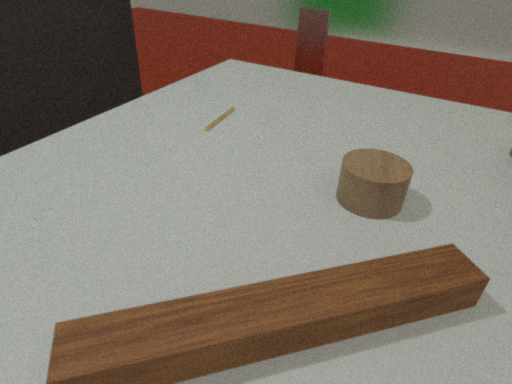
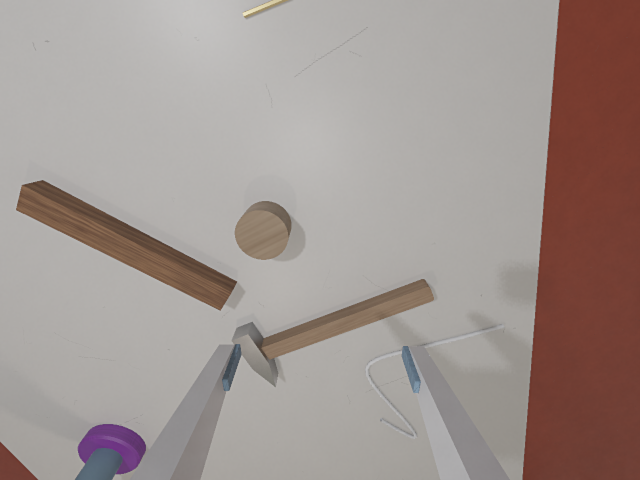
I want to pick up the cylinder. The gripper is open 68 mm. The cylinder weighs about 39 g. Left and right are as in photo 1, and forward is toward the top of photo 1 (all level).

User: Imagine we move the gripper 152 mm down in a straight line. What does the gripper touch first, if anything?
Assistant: Nothing
